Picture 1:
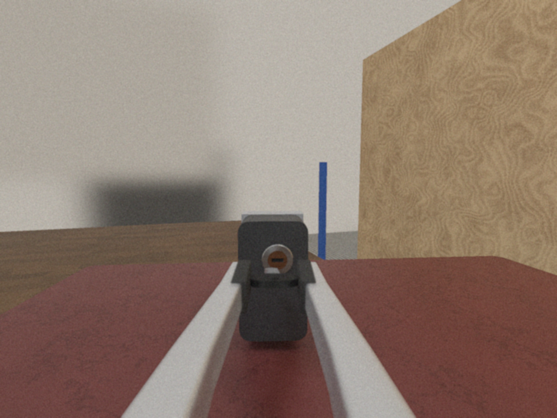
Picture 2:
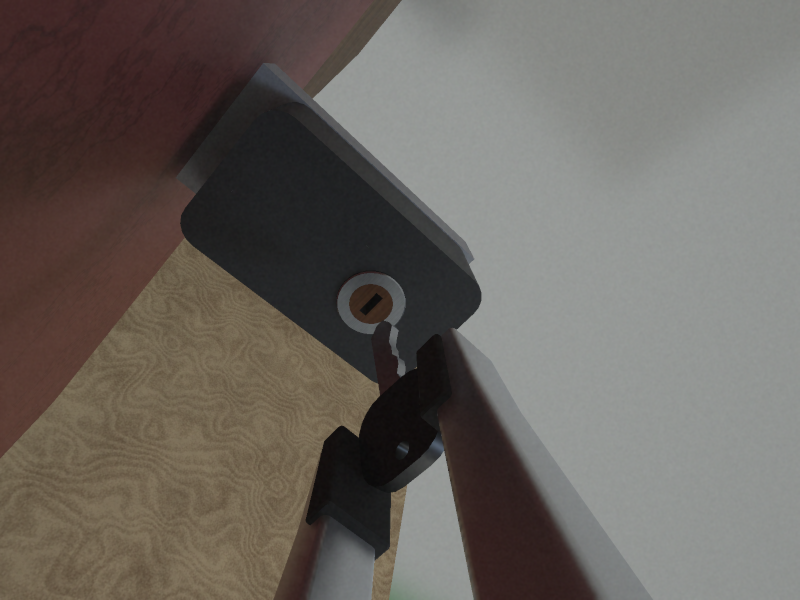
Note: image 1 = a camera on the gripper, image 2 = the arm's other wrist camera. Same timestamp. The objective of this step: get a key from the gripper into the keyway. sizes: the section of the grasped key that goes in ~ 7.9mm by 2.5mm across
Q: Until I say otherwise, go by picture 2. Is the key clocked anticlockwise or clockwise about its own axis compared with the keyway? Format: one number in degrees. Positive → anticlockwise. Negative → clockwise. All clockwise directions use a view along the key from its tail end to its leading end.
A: 0
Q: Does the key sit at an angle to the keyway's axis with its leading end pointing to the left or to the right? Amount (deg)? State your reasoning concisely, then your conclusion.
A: Leading end at x=382, y=325
50 mm back along its center line: x=411, y=470
If it were straight, that would be at x=386, y=445
The difference has a component of 25.5 px to the right
At about 5.17 px/mm, that's 25.5 / 5.17 = 4.9 mm
Its tail end leans asin(4.9 / 50) = 6° that way, so its leading end points to the left
So: left, 6°
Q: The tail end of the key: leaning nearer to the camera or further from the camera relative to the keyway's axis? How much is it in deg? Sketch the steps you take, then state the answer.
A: If it were straight, the key would be seen about 27° from end-on
It's seen about 36° from end-on
Its tail end leans 36 - 27 = 9° further from the camera, so its leading end points nearer to the camera
So: further, 9°
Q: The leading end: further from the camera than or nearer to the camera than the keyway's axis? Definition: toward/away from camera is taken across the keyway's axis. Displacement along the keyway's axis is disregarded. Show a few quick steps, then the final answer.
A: Picture 2: leading end at x=382, y=325, keyway at x=371, y=304
Picture 1: leading end at x=270, y=269, keyway at x=277, y=260
Let g be the gap along the axis, d the offset away from picture 2's camera, and s the offset to the right in picture 2
s ≈ 3.5 mm
In picture 2 it looks 5.8 mm out along the axis: 0.42 g + 0.91 d - 0.02 s = 5.8
In picture 1 it looks 5.4 mm out along the axis: 0.27 g - 0.57 d - 0.77 s = 5.4
Solving: g = 22.1 mm, d = -3.7 mm
So: nearer
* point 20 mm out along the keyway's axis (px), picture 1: x=278, y=268
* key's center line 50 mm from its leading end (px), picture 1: x=275, y=284
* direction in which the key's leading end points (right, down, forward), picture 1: [-0.07, 0.06, 1.00]
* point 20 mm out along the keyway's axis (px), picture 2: x=370, y=333
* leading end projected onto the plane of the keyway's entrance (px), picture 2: x=381, y=293
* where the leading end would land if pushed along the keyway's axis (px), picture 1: x=270, y=260
